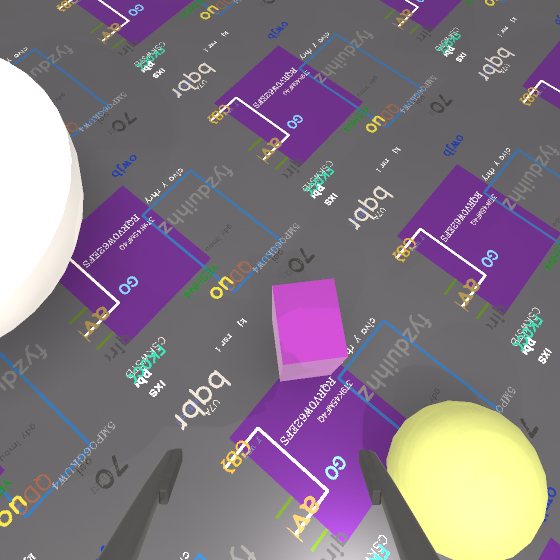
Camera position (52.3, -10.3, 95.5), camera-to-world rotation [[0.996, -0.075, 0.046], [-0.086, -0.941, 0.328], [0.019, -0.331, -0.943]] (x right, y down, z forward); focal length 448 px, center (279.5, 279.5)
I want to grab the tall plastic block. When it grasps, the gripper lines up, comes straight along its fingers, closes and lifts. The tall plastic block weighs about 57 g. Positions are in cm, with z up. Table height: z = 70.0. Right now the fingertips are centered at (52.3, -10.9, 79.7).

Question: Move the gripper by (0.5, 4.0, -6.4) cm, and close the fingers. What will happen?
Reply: A finger hits the tall plastic block on the way in.

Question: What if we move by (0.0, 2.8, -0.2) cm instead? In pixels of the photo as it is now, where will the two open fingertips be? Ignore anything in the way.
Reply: (182, 369) and (346, 370)

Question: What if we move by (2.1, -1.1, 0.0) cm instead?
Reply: (248, 483) and (427, 484)

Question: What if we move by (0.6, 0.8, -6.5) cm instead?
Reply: (220, 430) and (343, 431)

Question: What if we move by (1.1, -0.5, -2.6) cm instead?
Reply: (225, 462) and (377, 463)

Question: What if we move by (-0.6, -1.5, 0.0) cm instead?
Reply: (164, 506) and (347, 506)

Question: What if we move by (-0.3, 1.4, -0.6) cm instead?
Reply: (175, 411) and (340, 412)

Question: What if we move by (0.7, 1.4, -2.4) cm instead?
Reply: (212, 412) and (360, 413)

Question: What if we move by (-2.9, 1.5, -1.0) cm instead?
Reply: (105, 415) and (267, 416)
